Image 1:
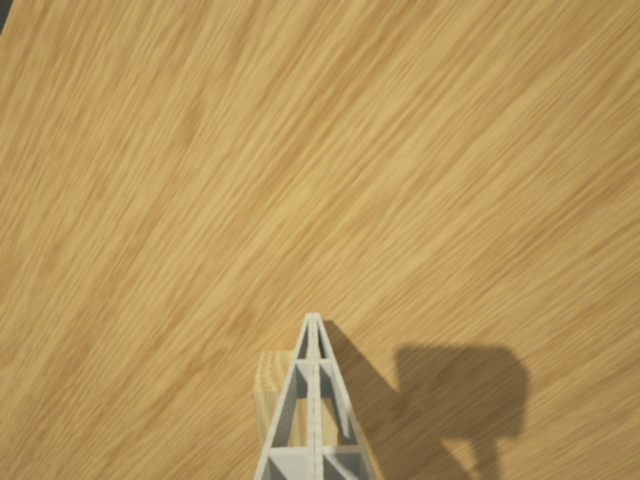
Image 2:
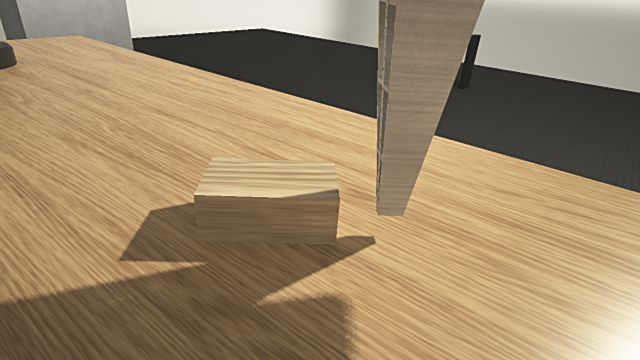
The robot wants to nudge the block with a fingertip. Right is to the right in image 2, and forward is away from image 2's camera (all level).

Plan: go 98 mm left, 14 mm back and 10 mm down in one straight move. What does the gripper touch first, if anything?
The block
